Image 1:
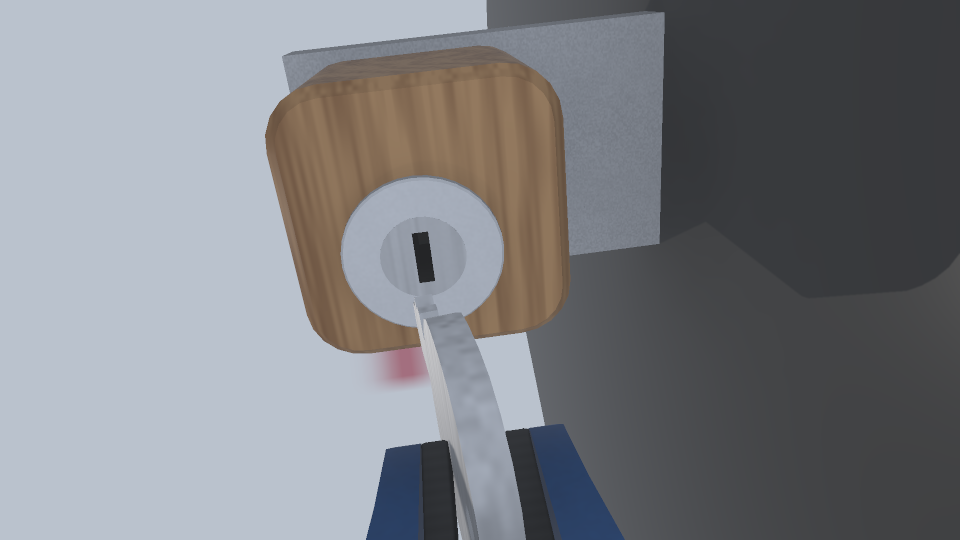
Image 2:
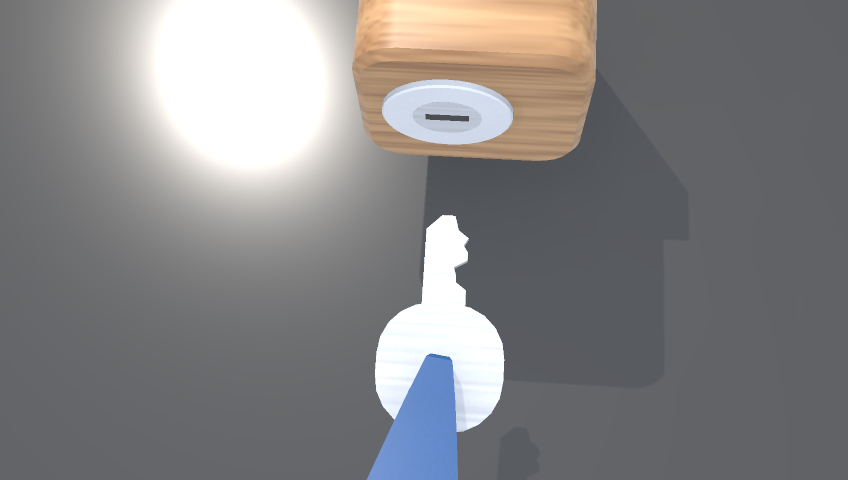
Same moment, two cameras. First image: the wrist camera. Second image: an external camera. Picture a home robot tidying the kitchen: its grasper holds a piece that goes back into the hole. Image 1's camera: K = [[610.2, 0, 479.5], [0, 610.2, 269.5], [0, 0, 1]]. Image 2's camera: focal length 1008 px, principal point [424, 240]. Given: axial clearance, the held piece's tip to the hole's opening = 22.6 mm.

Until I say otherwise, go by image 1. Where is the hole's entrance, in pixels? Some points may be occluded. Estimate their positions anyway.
[423, 257]

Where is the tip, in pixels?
[422, 309]

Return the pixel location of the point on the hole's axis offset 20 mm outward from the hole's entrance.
[425, 312]

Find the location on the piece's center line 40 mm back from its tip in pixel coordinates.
[494, 534]

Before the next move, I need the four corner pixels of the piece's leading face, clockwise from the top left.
[412, 302], [429, 299], [432, 316], [415, 319]

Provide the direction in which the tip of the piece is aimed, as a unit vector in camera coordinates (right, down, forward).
[-0.22, -0.38, 0.90]

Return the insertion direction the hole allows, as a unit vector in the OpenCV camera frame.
[-0.09, -0.41, 0.91]

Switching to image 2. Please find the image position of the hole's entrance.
[447, 117]

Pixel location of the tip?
[449, 216]

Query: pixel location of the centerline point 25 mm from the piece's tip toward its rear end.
[441, 337]

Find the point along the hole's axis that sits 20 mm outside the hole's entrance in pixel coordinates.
[441, 204]

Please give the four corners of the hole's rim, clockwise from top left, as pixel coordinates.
[425, 113], [468, 115], [468, 121], [425, 119]

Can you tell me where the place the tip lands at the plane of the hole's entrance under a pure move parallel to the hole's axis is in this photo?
[455, 117]

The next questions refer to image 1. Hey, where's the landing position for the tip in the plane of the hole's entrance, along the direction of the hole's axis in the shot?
[421, 247]

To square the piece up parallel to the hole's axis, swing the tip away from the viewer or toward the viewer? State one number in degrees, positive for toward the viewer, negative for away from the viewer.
0.9

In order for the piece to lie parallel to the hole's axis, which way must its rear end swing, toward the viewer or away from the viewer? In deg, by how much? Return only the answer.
Away, 0.9°

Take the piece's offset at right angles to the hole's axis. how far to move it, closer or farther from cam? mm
farther, 2 mm

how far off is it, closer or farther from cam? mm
closer, 2 mm

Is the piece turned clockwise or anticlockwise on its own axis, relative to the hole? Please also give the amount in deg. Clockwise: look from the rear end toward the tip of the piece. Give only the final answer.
0.0°

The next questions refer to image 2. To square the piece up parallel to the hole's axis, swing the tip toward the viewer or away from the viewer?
Away

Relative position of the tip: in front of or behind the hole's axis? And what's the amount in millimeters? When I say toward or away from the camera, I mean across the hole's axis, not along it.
0 mm
